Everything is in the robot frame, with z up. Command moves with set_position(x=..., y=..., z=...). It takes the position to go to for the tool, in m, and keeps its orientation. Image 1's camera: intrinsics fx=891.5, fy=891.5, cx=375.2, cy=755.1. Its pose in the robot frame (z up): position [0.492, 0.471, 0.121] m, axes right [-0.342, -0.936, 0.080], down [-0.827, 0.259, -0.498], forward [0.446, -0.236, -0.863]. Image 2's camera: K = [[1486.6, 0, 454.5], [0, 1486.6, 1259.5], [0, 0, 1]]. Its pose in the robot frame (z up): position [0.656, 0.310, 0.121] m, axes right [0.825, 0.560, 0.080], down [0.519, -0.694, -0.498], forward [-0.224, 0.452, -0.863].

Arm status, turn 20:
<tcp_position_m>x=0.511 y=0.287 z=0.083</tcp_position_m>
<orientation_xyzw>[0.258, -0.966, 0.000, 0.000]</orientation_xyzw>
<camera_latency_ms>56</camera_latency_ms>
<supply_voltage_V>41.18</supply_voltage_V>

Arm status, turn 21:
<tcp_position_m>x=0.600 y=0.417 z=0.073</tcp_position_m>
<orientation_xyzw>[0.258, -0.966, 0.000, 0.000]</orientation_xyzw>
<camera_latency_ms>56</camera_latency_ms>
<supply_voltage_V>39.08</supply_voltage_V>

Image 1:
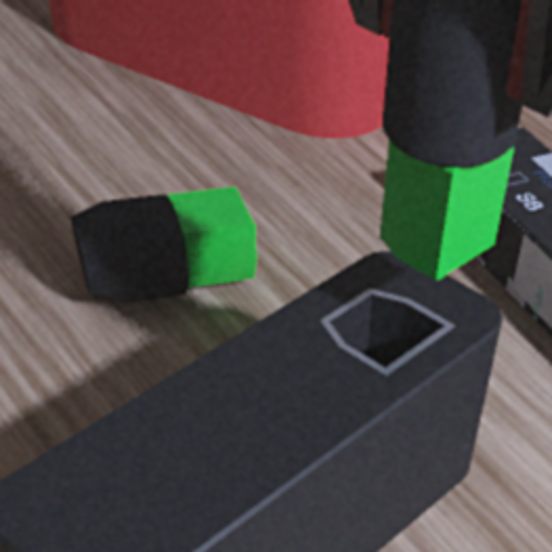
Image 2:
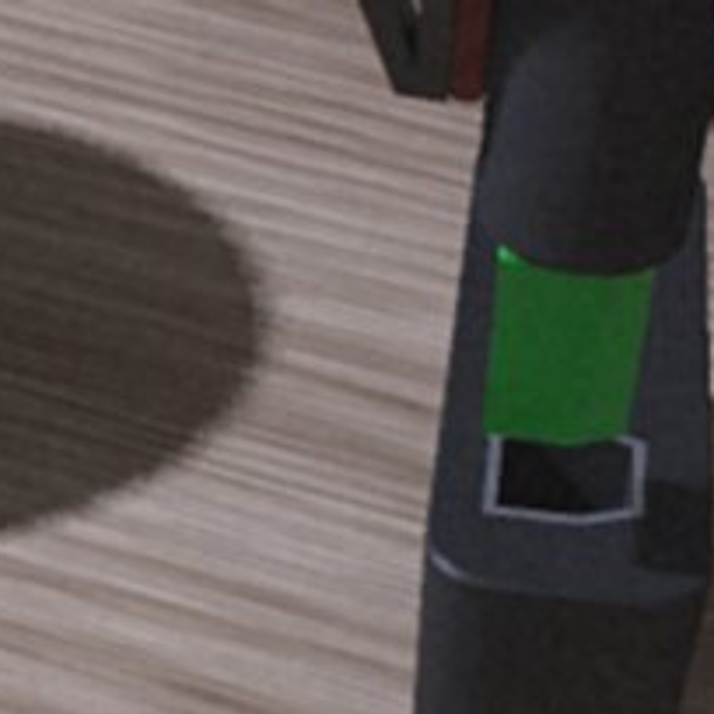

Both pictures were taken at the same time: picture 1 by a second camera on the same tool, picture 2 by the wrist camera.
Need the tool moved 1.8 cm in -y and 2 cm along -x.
set_position(x=0.580, y=0.399, z=0.073)
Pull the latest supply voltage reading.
39.08 V
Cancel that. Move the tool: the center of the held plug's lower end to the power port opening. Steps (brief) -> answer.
Now at x=0.600 y=0.417 z=0.073
Move by x=-0.001 y=0.007 z=-0.010
x: 0.600 - 0.001 = 0.599
y: 0.417 + 0.007 = 0.424
z: 0.073 - 0.010 = 0.063
Answer: set_position(x=0.599, y=0.424, z=0.063)
